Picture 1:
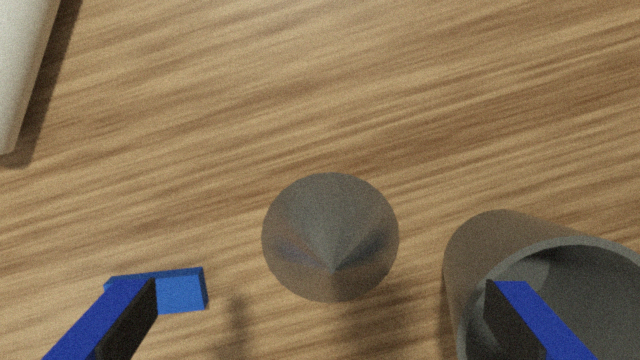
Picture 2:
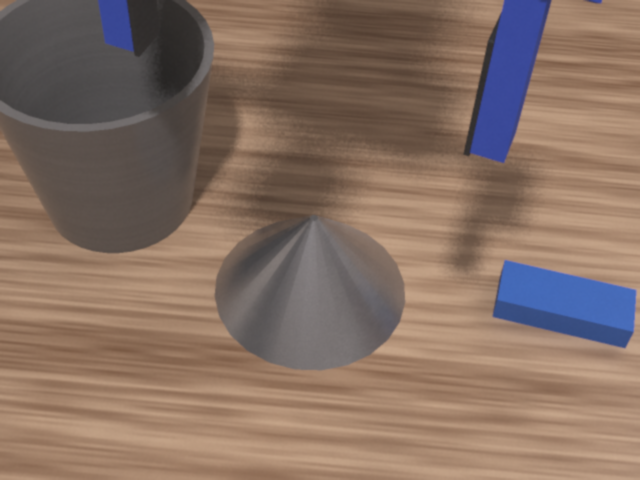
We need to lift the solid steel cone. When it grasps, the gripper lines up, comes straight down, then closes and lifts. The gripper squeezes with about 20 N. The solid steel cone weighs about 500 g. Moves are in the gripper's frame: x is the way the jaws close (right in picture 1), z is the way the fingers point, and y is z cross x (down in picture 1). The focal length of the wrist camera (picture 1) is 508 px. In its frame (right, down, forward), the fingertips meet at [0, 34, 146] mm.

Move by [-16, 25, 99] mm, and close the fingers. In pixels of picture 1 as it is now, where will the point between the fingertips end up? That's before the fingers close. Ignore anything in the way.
[288, 252]

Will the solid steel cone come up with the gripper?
No.

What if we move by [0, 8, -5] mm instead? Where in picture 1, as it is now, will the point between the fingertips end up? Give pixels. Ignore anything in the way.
[320, 331]

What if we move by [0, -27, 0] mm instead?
[320, 208]

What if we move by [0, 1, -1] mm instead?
[320, 303]

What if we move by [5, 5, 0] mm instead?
[338, 314]

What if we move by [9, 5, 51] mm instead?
[342, 251]

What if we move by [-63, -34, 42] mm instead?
[141, 154]

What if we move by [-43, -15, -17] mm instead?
[145, 271]
